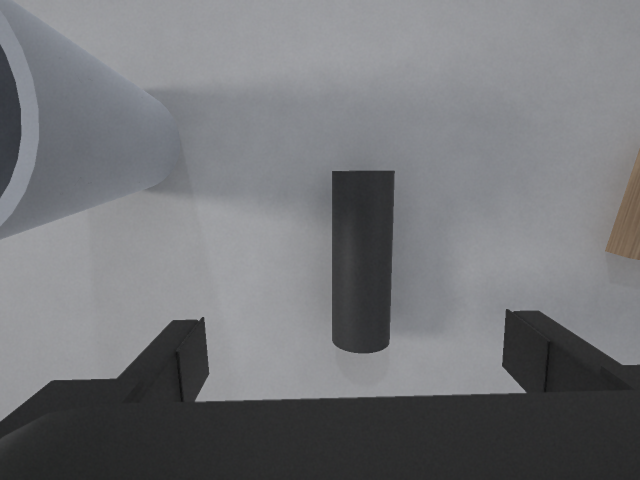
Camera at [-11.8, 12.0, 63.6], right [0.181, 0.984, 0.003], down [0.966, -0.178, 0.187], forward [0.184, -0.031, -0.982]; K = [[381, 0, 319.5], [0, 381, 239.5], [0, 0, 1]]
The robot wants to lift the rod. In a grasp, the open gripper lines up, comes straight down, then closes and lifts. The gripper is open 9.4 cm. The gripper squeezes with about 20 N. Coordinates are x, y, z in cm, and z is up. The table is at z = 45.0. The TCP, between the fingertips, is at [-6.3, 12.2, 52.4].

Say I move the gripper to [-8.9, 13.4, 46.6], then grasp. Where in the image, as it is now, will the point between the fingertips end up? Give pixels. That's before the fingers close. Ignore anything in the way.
[361, 226]

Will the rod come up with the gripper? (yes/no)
yes

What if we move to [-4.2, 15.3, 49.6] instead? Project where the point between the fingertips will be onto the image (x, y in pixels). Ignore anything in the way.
[434, 344]

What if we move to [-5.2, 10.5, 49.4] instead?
[310, 339]

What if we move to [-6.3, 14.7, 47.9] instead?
[404, 285]

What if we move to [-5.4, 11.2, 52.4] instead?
[331, 371]

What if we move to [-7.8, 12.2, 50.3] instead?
[343, 278]

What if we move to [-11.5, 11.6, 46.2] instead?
[311, 176]

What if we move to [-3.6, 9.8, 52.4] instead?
[299, 426]
